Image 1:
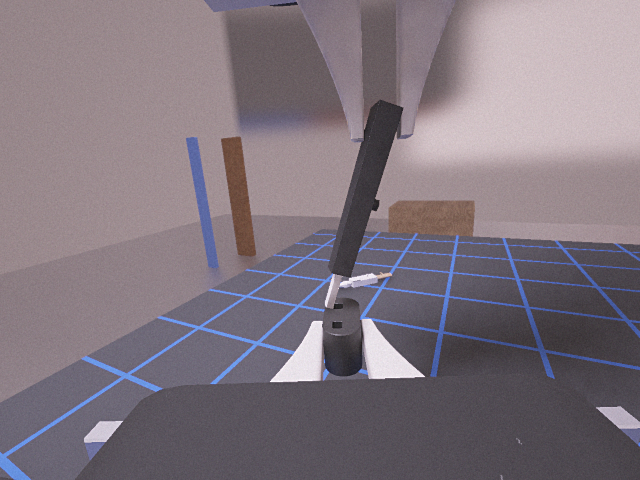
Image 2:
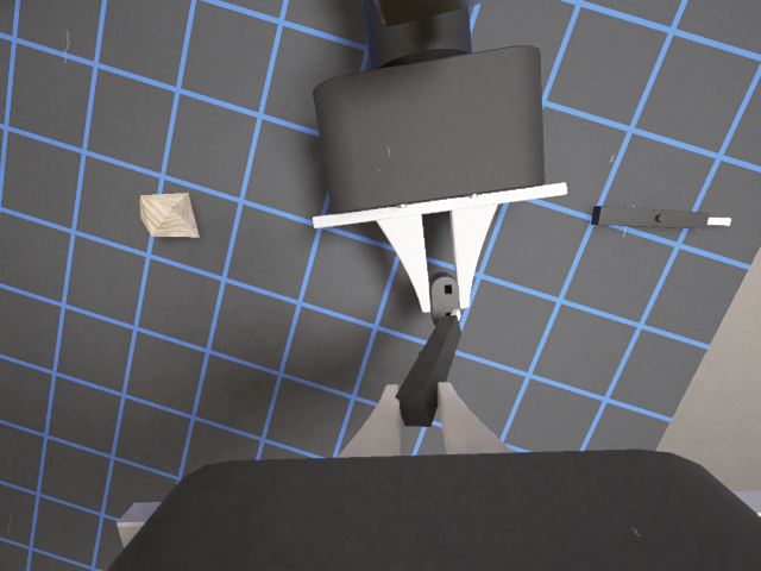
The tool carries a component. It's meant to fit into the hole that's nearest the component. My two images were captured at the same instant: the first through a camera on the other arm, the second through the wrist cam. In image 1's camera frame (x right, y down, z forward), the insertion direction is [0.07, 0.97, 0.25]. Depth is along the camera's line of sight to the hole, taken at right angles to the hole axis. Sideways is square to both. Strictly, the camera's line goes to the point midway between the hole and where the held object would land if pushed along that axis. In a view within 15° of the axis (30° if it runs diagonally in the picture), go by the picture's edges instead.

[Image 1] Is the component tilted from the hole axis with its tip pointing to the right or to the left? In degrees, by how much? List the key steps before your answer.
Tip at (328, 306)
50 mm back along its center line: (362, 189)
If it were straight, that would be at (320, 185)
The difference has a component of 42.3 px to the right
At about 2.59 px/mm, that's 42.3 / 2.59 = 16.3 mm
Its rear end leans asin(16.3 / 50) = 19° that way, so its tip points to the left
Answer: Left, 19°
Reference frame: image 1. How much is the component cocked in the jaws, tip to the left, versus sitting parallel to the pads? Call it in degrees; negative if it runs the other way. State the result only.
19
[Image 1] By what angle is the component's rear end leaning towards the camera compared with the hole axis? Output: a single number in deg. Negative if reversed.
-6
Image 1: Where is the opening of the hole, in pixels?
(338, 305)
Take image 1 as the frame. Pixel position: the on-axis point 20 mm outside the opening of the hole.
(335, 261)
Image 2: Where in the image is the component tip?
(457, 312)
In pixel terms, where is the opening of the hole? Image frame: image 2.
(449, 317)
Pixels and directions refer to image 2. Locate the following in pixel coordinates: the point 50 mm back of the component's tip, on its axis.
(435, 361)
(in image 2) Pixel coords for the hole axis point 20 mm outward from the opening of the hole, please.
(454, 328)
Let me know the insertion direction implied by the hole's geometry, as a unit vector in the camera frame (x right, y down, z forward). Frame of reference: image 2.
[0.06, -0.19, 0.98]
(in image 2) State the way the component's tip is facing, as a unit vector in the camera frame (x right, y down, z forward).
[0.36, -0.33, 0.87]
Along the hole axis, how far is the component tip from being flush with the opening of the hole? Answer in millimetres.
1.2 mm
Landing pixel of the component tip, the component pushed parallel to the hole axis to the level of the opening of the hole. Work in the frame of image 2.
(456, 312)
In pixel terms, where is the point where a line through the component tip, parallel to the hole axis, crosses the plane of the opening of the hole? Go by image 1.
(328, 308)
